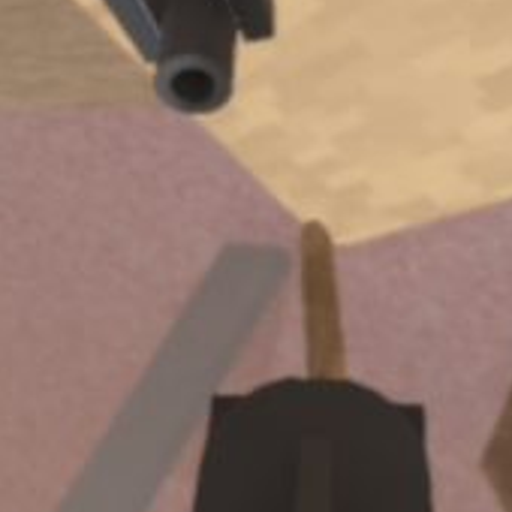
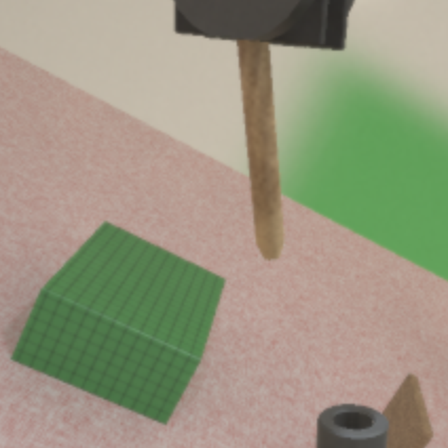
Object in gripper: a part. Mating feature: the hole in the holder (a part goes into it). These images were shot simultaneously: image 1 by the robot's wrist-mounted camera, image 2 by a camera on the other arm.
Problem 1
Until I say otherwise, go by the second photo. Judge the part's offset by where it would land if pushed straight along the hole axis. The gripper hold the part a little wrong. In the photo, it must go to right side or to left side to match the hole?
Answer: Right side

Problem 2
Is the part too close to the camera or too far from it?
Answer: Too far

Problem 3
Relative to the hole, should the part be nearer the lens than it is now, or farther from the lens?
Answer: Nearer

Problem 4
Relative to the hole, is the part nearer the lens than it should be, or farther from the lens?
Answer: Farther

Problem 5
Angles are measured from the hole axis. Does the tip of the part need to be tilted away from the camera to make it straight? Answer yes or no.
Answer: no

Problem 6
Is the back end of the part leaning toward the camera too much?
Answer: Yes

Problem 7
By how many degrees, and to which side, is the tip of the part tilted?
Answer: 7° to the right
